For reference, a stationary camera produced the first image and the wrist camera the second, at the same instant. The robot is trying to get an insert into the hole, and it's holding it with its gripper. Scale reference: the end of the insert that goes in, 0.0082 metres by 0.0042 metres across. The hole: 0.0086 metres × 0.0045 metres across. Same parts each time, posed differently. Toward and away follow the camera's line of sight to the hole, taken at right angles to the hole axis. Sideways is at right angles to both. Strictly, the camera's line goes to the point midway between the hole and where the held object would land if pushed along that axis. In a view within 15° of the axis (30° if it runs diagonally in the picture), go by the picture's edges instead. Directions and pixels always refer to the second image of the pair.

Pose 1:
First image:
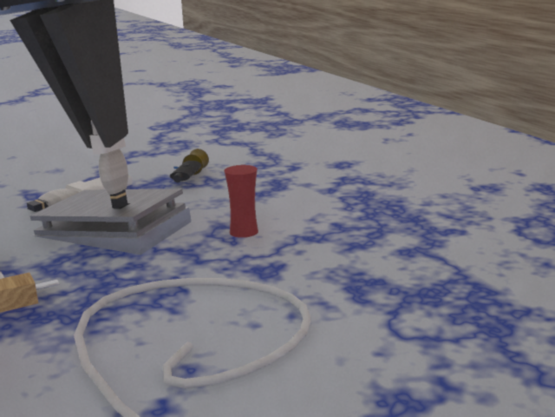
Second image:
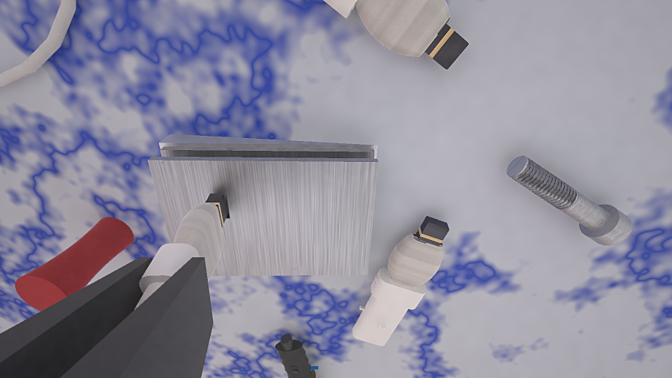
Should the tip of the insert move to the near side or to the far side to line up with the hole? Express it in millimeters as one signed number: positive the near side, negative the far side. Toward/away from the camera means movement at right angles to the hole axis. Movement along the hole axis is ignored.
-1

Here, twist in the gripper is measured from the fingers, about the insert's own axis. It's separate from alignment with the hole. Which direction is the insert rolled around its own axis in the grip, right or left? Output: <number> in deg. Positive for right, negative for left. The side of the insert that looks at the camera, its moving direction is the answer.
0

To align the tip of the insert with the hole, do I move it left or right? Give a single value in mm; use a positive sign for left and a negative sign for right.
-1

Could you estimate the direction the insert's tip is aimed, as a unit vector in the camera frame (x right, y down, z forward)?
[-0.04, -0.53, 0.85]

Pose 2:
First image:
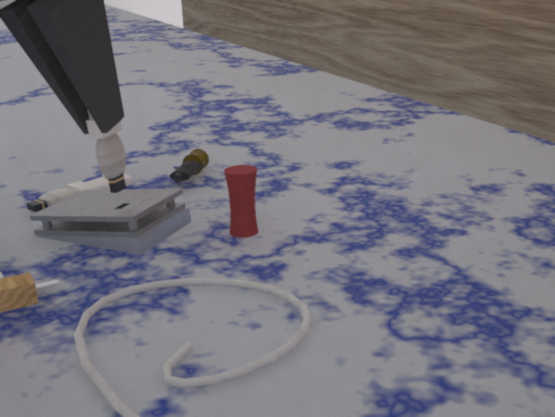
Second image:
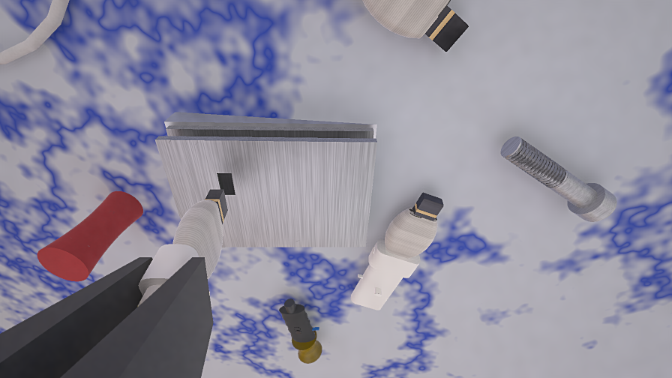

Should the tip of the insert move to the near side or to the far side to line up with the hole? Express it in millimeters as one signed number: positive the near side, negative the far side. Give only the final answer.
0

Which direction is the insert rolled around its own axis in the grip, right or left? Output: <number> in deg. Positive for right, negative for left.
0

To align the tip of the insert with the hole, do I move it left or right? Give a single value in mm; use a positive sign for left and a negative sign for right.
0

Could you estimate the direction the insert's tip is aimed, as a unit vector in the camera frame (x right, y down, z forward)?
[-0.03, -0.57, 0.82]
